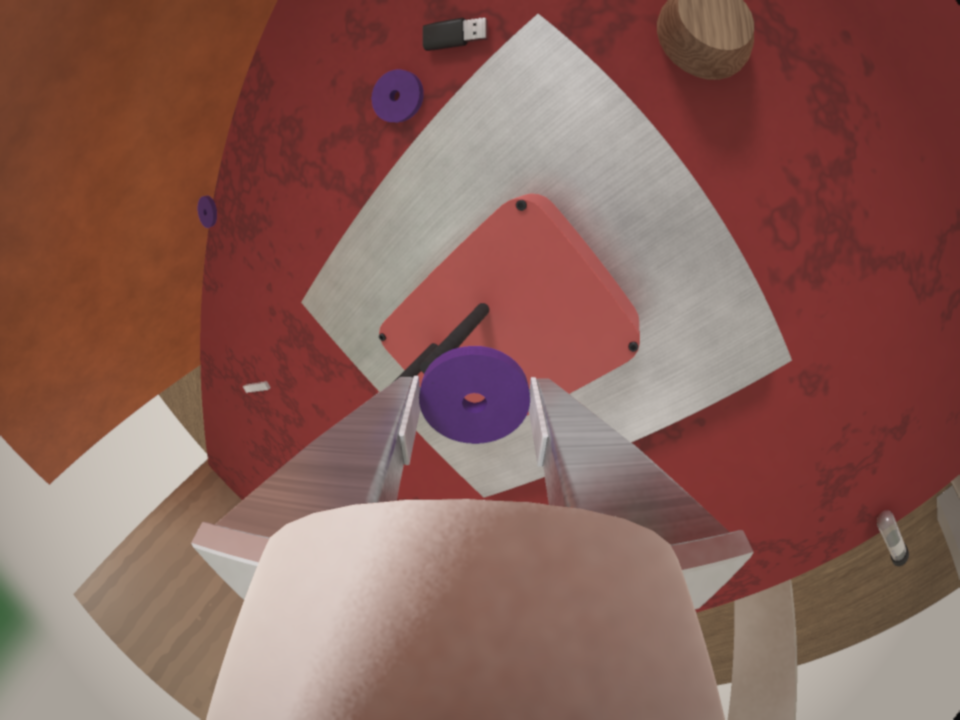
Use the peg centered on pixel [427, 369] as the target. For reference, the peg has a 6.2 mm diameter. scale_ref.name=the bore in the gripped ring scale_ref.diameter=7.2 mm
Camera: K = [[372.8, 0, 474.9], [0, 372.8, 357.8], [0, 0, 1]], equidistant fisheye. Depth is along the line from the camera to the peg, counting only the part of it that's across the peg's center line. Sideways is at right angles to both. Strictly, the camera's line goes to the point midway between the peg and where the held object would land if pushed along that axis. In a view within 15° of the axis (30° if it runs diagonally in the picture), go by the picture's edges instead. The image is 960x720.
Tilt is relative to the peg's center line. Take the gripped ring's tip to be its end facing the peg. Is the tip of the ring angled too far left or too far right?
Too far left
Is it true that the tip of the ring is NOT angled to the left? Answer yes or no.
no
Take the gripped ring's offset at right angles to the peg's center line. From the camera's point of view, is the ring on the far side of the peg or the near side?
The near side
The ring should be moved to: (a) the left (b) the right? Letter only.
a
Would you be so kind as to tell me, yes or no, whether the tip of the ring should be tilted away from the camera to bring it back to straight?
No
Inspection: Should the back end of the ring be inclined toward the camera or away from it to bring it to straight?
The back end should be inclined 13° away from the camera.
